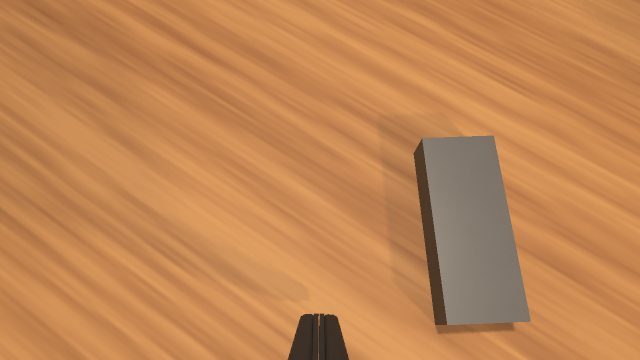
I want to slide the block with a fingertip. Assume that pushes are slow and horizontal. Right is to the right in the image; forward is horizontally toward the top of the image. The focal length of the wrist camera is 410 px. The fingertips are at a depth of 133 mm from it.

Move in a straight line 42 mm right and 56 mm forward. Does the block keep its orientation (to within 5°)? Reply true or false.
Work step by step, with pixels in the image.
The push goes from (319, 318) to (431, 159).
In the image, it goes mostly up.
The center of mass is at (465, 227).
The push's line passes left of the center of mass.
Pushing up, left of the center of mass, turns it clockwise.
Answer: false

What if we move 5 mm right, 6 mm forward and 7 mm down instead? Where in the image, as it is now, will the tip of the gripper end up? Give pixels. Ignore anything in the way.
(332, 300)
